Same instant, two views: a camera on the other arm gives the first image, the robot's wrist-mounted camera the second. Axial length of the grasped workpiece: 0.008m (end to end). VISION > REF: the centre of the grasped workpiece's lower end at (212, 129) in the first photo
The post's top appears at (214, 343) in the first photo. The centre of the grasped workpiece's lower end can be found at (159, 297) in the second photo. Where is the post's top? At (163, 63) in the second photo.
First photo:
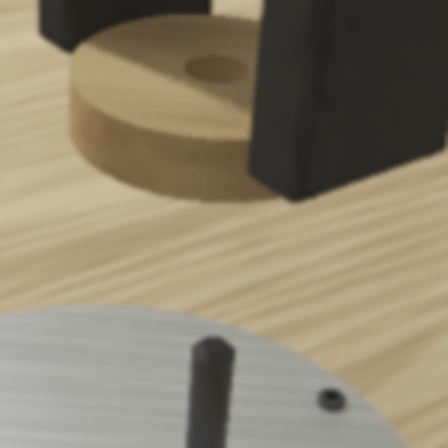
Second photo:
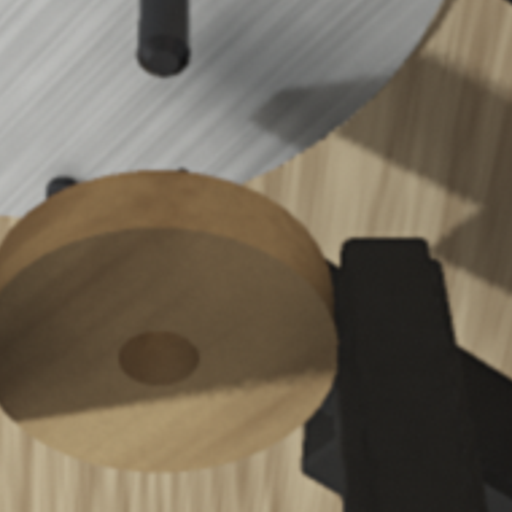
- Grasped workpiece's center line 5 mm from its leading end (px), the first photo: (214, 93)
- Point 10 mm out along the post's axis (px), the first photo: (218, 287)
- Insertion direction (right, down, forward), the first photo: [-0.05, 0.73, 0.68]
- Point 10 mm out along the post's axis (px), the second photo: (162, 116)
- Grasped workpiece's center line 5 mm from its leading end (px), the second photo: (159, 334)
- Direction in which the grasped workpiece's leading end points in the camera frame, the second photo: [-0.01, -0.60, 0.80]
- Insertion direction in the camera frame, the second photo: [0.00, -0.60, 0.80]
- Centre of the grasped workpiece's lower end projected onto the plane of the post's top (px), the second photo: (164, 84)
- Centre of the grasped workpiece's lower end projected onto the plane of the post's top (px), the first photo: (197, 351)
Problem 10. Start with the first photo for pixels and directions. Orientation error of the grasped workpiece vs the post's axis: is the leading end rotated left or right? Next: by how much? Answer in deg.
0°
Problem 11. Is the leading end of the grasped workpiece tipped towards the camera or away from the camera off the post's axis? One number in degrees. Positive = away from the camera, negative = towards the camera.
0
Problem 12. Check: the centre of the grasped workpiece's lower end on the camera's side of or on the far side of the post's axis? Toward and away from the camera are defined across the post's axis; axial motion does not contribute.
Camera's side
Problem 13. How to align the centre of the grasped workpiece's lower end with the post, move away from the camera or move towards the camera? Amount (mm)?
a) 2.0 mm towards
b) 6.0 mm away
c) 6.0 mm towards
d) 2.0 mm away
d
